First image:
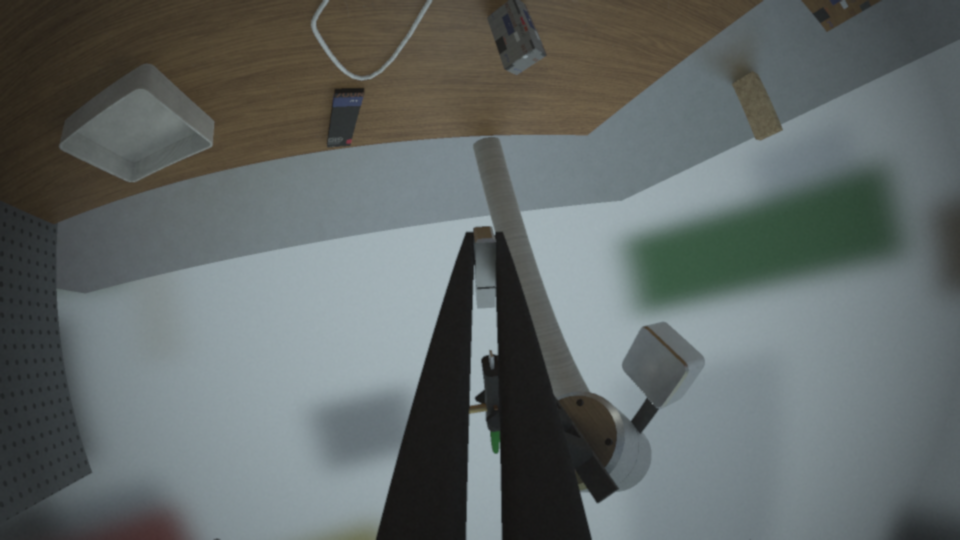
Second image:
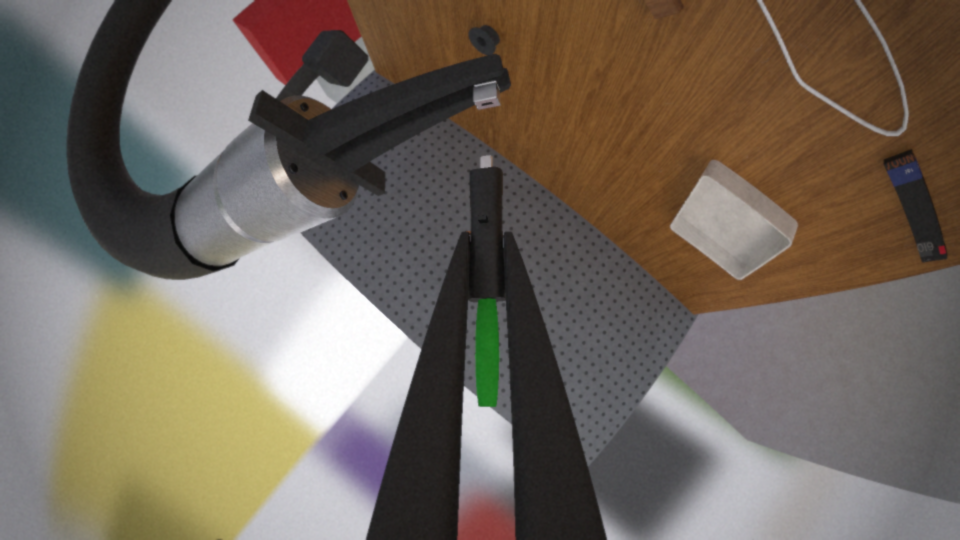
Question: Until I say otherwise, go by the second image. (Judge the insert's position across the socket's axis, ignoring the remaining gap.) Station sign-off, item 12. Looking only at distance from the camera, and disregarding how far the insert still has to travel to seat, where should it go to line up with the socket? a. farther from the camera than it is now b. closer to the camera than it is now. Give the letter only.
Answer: a
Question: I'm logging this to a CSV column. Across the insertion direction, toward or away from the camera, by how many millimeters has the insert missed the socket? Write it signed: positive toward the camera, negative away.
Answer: 2.0
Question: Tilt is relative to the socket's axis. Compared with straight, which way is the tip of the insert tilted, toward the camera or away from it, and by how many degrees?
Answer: Away from the camera, 2.1°
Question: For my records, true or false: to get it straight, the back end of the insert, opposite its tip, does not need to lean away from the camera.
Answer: False
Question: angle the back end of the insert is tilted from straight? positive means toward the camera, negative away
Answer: +2.1°
